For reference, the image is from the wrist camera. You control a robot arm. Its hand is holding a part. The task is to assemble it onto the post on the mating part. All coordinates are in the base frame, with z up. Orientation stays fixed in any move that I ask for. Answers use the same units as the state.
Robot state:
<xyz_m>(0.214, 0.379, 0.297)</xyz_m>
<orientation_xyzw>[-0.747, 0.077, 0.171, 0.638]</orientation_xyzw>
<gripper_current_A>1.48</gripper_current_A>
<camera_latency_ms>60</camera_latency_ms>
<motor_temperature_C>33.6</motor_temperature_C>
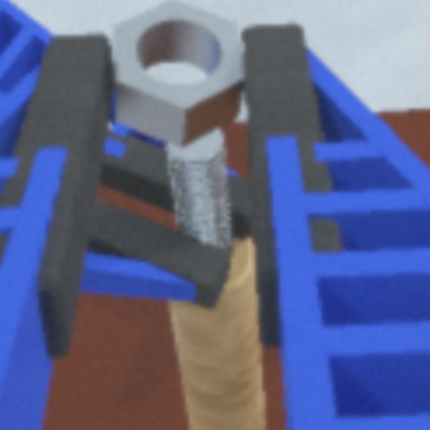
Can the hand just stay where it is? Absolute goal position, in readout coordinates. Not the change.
(0.214, 0.379, 0.297)
